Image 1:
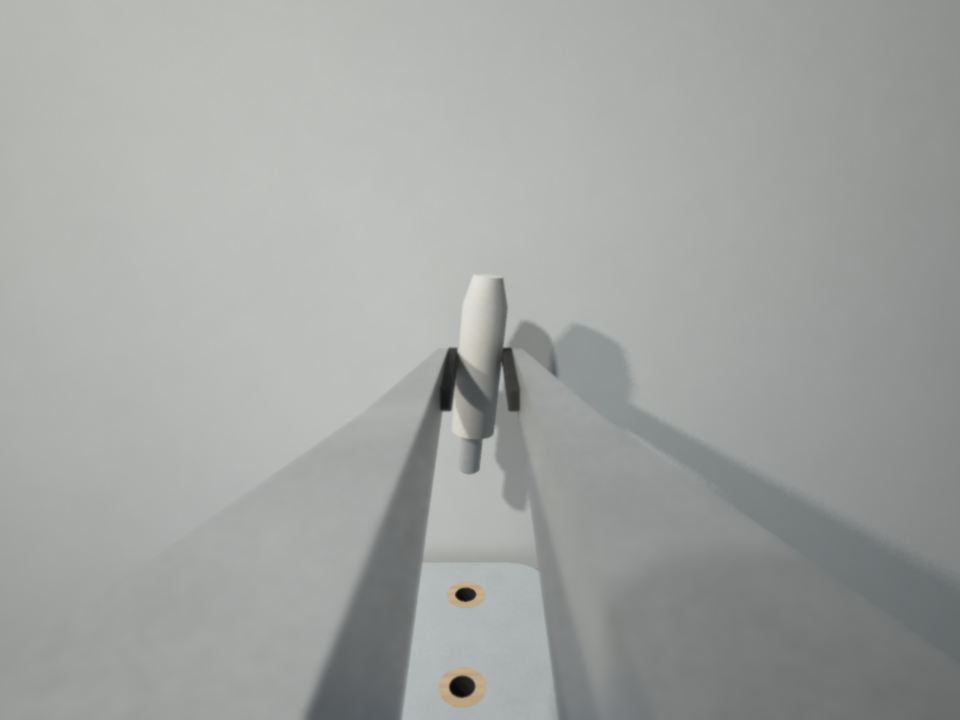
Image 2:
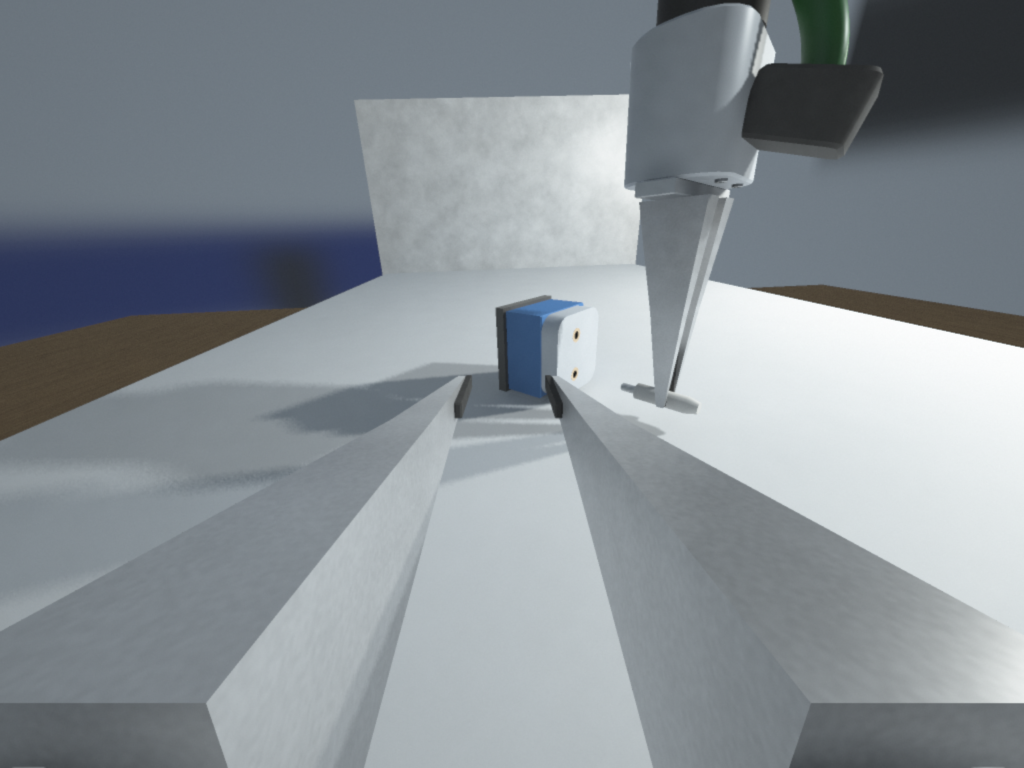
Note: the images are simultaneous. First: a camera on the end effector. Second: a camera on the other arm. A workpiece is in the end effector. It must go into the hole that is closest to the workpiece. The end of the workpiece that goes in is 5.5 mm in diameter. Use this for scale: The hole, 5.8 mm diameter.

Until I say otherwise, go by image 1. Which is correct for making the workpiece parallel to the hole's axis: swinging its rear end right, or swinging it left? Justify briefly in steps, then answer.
Tip at (468, 470)
30 mm back along its center line: (480, 357)
If it were straight, that would be at (467, 356)
The difference has a component of 12.2 px right
At about 4.17 px/mm, that's 12.2 / 4.17 = 2.9 mm
Its rear end leans asin(2.9 / 30) = 6° that way, so its tip points left
=> left
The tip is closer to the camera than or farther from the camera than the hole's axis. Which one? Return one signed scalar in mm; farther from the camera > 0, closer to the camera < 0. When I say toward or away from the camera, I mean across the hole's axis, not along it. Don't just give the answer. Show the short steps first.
Image 1: tip at (468, 470), hole at (465, 594)
Image 2: tip at (621, 386), hole at (574, 374)
Let g be the gap along the axis, d the offset away from image 1's camera, and s the offset to the right in image 1
s ≈ 1.0 mm
In image 1 it looks 28.7 mm out along the axis: 0.78 g + 0.62 d = 28.7
In image 2 it looks 0.4 mm across the axis (down is positive): 0.9 d + 0.44 s = 0.4
Solving: g = 36.8 mm, d = 0.0 mm
=> 0.0
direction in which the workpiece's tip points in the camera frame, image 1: [-0.10, 0.96, 0.26]
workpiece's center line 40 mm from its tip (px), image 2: (682, 403)
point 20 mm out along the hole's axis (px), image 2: (599, 380)
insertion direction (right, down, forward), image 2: [-0.76, -0.23, 0.61]
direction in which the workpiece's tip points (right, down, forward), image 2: [-0.69, -0.26, 0.67]
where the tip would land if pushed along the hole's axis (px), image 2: (574, 374)
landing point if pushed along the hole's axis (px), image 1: (469, 594)
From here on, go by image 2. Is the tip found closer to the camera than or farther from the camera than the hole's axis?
closer
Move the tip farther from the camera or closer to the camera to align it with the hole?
farther
